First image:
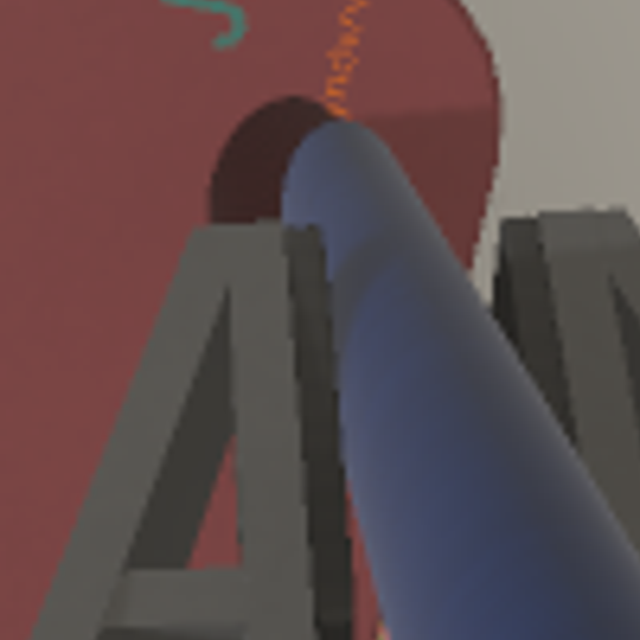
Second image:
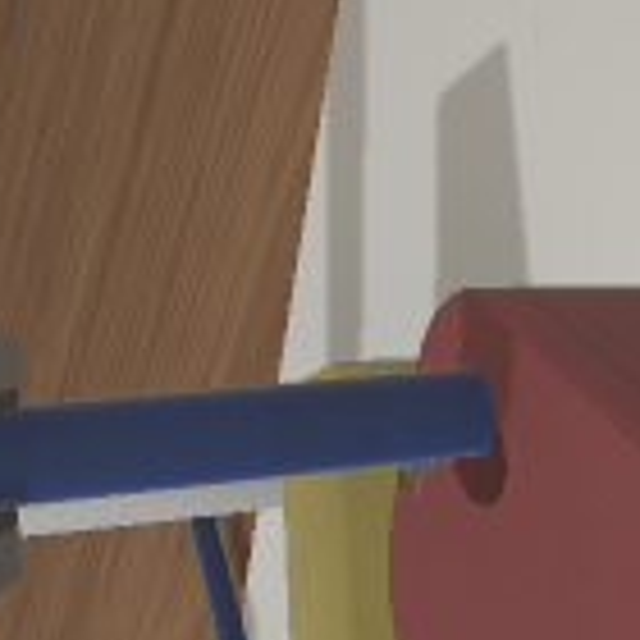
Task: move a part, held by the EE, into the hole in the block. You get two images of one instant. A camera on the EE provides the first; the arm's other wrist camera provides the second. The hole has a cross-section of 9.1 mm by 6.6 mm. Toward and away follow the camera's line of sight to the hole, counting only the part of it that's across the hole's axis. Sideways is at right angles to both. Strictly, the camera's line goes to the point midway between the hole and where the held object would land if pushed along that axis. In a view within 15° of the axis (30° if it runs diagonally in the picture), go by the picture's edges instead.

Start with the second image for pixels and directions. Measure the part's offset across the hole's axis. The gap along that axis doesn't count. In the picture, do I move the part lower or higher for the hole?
Move it lower in the picture.
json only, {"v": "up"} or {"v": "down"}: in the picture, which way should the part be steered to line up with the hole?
{"v": "down"}
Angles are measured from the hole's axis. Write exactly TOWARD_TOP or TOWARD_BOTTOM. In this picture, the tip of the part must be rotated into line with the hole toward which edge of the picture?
TOWARD_BOTTOM
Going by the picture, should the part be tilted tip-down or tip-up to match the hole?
tip-down
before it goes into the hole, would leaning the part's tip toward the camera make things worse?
yes
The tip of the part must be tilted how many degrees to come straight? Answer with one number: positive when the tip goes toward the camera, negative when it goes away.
-7°
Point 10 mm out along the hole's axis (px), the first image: (310, 261)
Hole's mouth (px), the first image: (282, 195)
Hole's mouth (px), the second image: (476, 449)
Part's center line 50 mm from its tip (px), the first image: (494, 573)
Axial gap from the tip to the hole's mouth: 0.6 mm
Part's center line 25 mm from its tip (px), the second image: (52, 452)
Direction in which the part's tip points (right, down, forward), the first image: [-0.01, -0.22, 0.97]
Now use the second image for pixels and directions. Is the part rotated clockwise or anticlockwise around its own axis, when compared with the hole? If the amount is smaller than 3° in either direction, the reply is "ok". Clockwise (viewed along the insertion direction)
Anticlockwise
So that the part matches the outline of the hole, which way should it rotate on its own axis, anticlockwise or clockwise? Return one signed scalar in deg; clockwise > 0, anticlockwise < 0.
14
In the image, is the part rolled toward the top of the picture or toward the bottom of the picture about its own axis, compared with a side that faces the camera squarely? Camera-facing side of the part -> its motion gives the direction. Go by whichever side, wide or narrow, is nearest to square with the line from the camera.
Down
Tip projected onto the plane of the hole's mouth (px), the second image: (483, 410)
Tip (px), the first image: (344, 208)
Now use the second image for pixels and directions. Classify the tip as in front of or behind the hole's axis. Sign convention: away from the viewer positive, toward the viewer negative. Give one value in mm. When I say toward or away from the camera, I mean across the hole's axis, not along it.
-1.1
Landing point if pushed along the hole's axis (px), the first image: (342, 205)
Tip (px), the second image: (474, 410)
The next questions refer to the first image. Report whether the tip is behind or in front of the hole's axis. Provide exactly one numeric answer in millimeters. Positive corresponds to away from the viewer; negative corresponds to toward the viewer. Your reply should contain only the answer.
1.6
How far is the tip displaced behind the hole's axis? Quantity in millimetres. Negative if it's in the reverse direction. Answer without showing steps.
1.6
